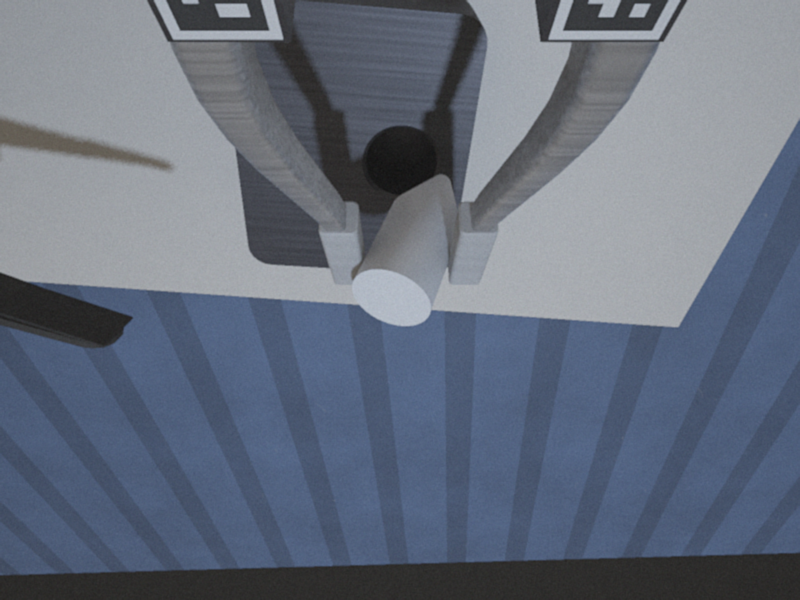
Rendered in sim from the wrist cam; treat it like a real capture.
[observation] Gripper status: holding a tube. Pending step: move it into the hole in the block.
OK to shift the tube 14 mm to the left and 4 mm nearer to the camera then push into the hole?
Not yet. Tilt the tube's rear end 19° to the right and 10° nearer to the camera, pivoting on its leading end. Then make that move, and push it straight in.
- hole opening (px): (401, 164)
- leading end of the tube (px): (442, 181)
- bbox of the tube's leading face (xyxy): [434, 174, 450, 188]
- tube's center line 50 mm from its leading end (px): (396, 285)
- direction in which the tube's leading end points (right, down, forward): [0.31, -0.73, 0.60]
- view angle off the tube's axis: 39°
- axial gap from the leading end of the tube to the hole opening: 7 mm
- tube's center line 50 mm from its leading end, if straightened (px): (453, 265)
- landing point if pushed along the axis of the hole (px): (440, 172)
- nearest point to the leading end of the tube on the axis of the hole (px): (401, 173)
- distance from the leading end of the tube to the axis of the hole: 14 mm
